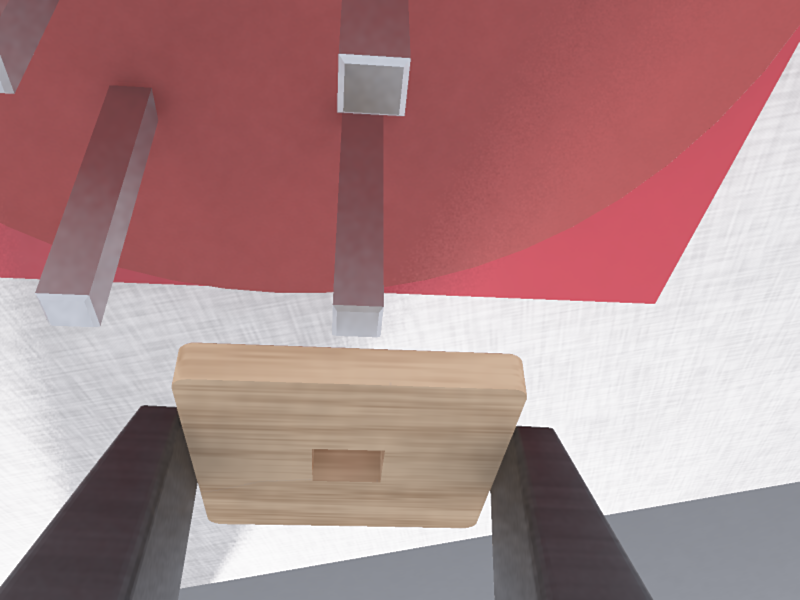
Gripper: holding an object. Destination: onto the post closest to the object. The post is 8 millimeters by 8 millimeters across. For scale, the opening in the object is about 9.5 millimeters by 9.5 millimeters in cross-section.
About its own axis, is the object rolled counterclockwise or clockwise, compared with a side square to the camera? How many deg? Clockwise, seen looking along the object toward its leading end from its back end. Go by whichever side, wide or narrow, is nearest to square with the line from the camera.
Clockwise, 0.9 degrees
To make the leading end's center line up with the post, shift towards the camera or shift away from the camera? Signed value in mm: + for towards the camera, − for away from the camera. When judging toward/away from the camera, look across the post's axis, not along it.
-2.7
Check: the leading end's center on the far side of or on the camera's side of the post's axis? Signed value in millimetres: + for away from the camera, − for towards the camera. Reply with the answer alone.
-2.7
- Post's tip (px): (357, 324)
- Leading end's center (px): (348, 431)
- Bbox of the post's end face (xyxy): [336, 311, 379, 337]
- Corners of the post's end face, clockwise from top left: (336, 311), (379, 312), (376, 337), (336, 335)
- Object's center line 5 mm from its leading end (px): (347, 464)
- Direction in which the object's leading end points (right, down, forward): [-0.02, -0.78, 0.62]
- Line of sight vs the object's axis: 61.2 degrees
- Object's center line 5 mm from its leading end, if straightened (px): (347, 464)
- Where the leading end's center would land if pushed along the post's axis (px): (352, 314)
